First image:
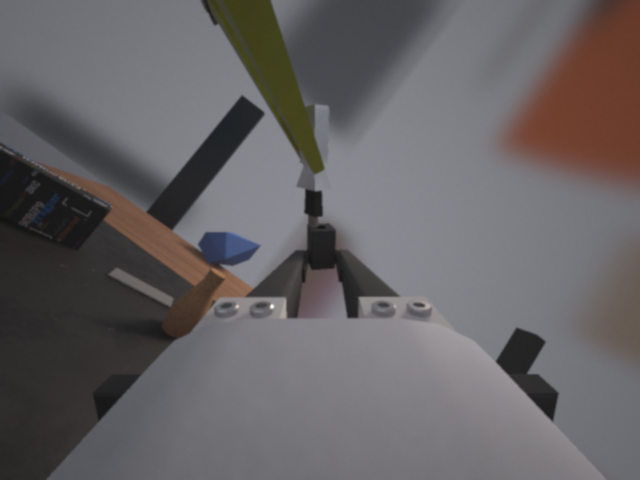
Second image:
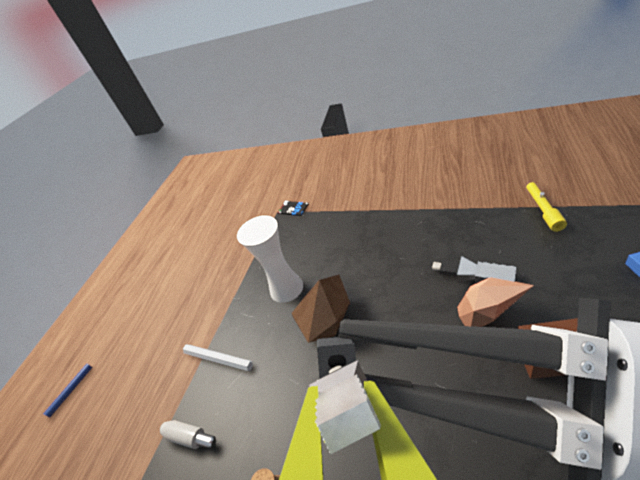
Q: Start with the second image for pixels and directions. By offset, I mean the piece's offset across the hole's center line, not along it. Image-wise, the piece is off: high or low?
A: Low
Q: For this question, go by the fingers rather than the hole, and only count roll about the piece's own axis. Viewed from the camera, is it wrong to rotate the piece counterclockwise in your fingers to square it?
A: Yes
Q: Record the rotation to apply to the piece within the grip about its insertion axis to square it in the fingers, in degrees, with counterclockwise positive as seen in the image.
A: -21°
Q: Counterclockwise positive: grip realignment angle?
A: -21°
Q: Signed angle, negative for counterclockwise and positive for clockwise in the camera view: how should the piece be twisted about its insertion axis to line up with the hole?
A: 21°
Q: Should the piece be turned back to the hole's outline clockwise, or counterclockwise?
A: clockwise
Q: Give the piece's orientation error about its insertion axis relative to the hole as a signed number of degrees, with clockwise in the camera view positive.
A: -21°
